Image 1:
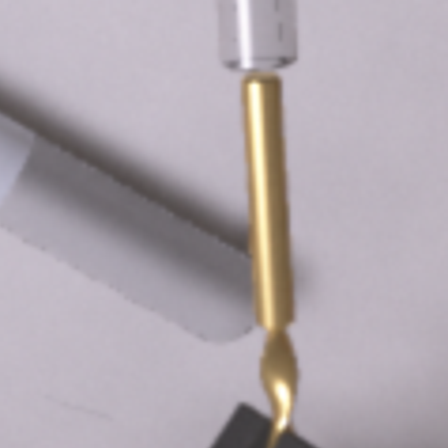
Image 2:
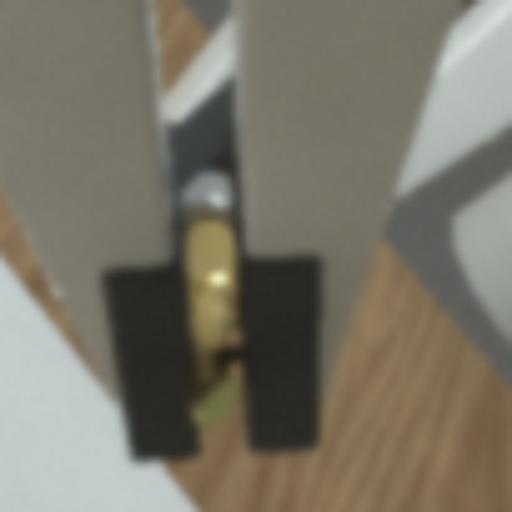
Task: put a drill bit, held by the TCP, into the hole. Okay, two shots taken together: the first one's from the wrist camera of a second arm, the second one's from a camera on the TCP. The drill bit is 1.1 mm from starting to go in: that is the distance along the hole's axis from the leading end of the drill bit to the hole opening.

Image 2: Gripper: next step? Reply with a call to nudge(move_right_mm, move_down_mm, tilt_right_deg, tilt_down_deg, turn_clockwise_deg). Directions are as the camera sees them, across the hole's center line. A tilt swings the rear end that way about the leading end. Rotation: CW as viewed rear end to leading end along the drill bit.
nudge(-0.1, 0.0, 0, 0, 0)
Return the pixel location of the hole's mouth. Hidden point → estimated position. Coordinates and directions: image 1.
(259, 63)
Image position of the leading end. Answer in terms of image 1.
(260, 75)
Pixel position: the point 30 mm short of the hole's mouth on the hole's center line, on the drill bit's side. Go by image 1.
(276, 348)
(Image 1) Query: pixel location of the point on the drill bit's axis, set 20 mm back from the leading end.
(272, 266)
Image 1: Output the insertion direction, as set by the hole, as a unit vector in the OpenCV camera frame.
[-0.06, -0.98, -0.17]
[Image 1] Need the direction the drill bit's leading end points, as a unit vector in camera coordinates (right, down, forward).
[-0.06, -0.98, -0.17]
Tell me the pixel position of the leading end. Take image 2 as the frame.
(209, 240)
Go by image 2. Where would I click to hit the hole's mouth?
(208, 238)
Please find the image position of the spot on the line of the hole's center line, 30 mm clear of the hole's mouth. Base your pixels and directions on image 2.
(213, 306)
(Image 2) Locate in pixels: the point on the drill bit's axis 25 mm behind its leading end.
(213, 297)
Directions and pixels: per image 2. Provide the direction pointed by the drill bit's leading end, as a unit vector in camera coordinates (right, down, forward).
[-0.02, -0.30, 0.95]
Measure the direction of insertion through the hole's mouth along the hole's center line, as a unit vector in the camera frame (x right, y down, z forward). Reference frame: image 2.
[-0.03, -0.30, 0.95]
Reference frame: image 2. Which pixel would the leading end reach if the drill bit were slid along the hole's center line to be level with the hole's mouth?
(209, 238)
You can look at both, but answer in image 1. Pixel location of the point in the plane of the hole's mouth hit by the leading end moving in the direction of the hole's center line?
(260, 63)
